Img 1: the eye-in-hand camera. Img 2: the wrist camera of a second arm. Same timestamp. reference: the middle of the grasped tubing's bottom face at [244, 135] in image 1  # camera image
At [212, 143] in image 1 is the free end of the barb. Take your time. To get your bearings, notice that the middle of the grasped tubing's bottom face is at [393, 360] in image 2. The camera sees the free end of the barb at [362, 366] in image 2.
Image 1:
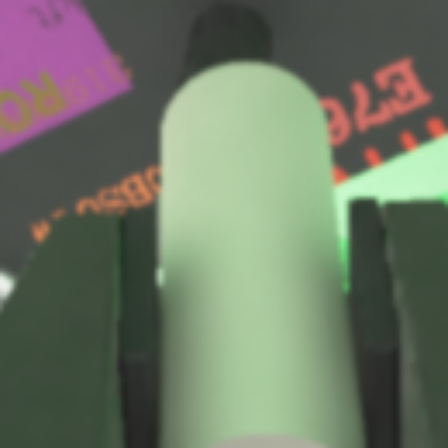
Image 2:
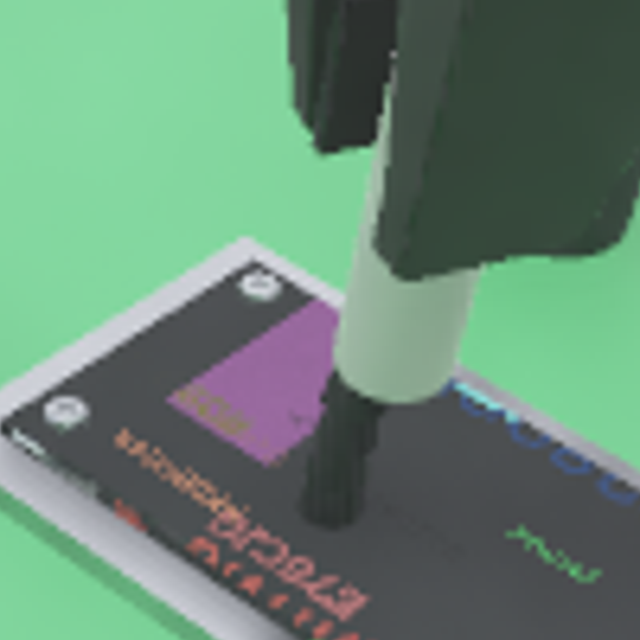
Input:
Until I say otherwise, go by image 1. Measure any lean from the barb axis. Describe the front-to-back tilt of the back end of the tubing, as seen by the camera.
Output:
Leaning away from the camera
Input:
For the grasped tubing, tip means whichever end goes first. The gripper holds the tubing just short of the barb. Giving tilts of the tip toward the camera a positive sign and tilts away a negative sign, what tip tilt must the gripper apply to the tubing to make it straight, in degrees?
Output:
-3°
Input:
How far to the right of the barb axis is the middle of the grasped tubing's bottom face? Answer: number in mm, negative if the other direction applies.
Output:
2.3
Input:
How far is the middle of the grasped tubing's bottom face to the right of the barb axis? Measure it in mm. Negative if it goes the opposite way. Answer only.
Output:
2.3
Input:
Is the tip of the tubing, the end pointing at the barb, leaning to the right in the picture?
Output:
No
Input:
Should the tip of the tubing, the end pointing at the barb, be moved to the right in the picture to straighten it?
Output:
Yes
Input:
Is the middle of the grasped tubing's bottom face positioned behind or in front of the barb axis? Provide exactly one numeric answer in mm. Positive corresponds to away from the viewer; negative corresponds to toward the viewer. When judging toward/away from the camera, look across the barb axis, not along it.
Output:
-2.3
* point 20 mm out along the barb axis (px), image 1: [190, 265]
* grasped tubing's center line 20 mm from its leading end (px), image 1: [252, 275]
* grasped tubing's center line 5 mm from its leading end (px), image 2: [402, 325]
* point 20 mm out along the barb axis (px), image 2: [400, 205]
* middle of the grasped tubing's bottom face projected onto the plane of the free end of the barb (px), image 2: [388, 379]
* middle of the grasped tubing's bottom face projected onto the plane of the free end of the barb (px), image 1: [246, 121]
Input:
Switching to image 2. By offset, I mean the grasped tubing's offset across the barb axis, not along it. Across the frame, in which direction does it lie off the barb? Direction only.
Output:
right
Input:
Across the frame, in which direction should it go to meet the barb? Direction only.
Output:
left
